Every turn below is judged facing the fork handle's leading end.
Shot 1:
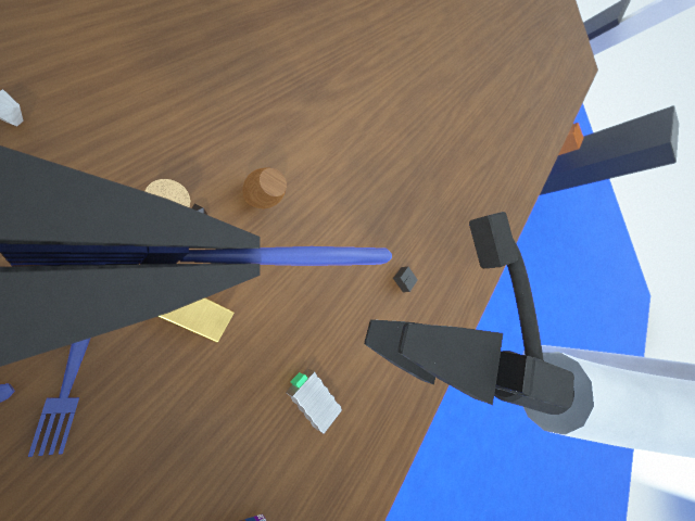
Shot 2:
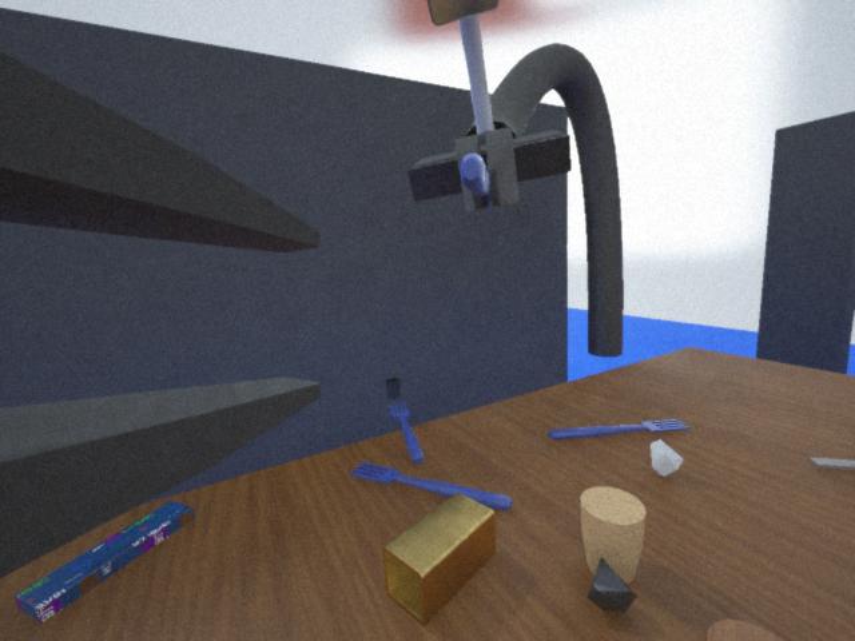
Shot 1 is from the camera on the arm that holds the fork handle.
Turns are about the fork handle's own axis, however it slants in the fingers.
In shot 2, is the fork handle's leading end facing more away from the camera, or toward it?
toward

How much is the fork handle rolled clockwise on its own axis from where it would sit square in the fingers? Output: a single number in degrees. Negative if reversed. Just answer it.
12

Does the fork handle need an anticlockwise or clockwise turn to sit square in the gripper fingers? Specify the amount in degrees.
anticlockwise, 12 degrees
